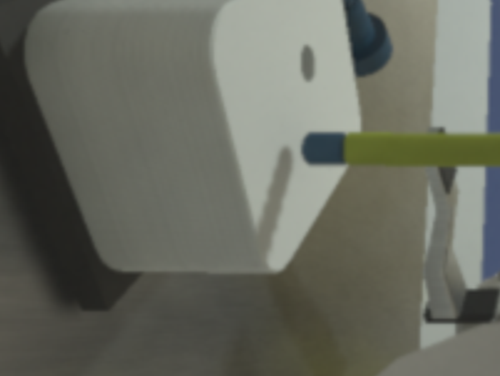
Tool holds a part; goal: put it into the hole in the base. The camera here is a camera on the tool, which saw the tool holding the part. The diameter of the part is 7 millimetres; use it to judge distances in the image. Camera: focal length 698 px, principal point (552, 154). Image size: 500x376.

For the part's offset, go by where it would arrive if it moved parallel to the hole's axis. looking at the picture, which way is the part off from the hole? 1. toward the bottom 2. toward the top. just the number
1
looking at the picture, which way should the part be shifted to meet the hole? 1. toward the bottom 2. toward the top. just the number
2
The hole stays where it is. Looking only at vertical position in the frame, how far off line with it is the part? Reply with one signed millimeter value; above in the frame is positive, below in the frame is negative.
-18.3 mm
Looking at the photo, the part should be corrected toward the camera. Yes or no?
No
